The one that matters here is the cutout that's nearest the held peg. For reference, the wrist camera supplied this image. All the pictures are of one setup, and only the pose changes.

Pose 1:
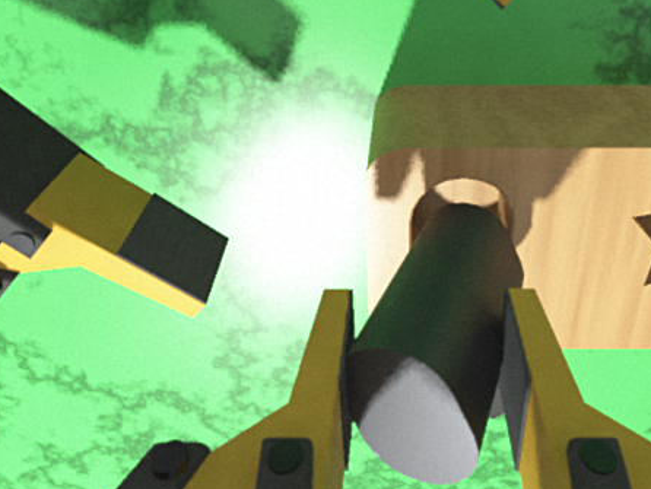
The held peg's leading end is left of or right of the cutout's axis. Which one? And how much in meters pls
0.0022 m right
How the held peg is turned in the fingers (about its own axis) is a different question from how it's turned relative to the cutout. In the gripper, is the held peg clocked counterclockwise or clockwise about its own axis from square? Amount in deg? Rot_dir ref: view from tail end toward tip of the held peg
26° counterclockwise
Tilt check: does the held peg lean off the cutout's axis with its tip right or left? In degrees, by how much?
19° right
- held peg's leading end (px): (473, 255)
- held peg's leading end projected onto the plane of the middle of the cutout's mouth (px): (469, 236)

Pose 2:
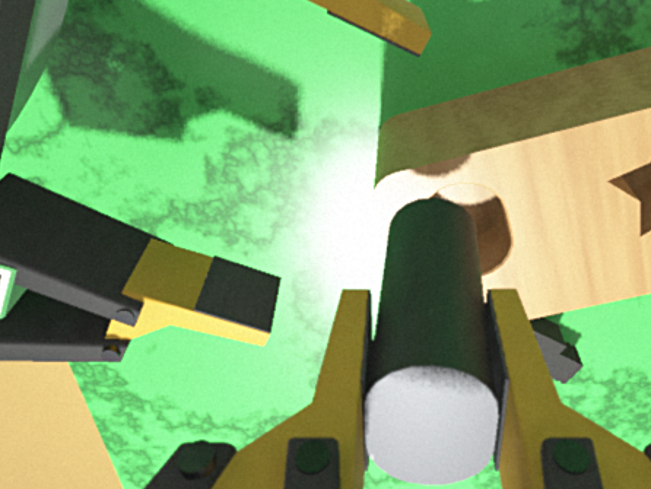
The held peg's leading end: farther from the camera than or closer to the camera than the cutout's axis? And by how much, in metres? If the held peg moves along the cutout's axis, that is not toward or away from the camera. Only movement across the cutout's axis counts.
0.0151 m closer
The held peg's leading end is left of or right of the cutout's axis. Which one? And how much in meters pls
0.0097 m left
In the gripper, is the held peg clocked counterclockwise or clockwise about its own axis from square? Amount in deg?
0°
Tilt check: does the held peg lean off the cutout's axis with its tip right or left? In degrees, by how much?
3° right
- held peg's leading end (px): (431, 248)
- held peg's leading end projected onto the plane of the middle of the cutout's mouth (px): (427, 193)

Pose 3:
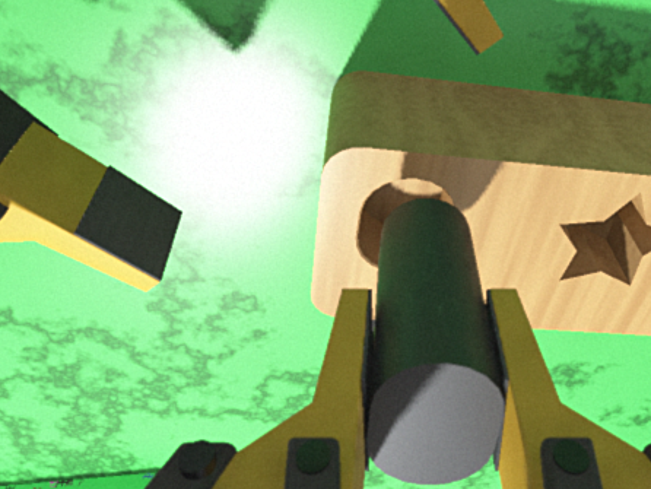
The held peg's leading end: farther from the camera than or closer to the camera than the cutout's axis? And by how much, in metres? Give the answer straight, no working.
0.0068 m closer
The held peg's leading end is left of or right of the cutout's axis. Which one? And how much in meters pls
0.0040 m right
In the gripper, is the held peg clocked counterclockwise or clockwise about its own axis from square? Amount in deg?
6° clockwise
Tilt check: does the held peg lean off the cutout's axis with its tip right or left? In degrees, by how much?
2° right
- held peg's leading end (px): (423, 249)
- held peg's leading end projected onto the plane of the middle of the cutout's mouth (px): (418, 208)

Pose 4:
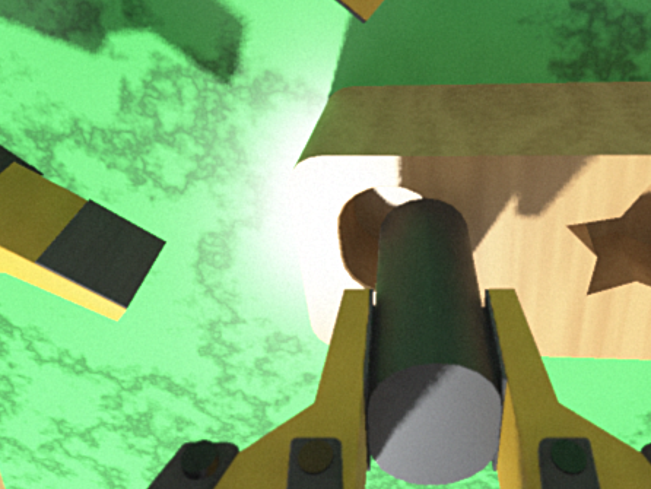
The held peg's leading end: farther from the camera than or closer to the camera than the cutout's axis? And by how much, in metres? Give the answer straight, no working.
0.0020 m closer
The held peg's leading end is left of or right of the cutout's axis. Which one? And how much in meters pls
0.0083 m right
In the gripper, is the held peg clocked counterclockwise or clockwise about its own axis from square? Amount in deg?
0°
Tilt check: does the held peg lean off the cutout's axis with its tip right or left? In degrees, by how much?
5° left
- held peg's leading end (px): (423, 249)
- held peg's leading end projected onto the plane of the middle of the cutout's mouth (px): (424, 241)

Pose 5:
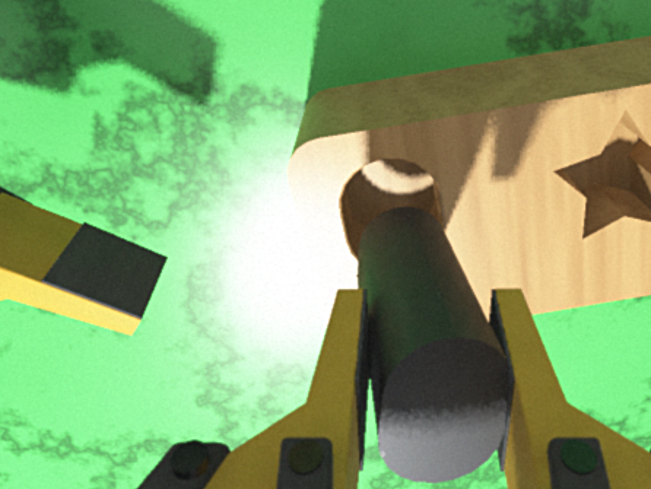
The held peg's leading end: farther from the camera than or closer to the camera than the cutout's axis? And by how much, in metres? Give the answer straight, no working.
0.0061 m farther
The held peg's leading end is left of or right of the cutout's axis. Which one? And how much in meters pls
0.0007 m right
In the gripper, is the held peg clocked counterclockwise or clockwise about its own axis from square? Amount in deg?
6° clockwise
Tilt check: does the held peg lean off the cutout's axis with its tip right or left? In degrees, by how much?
5° left
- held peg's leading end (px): (401, 261)
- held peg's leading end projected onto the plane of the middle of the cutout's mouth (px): (398, 238)
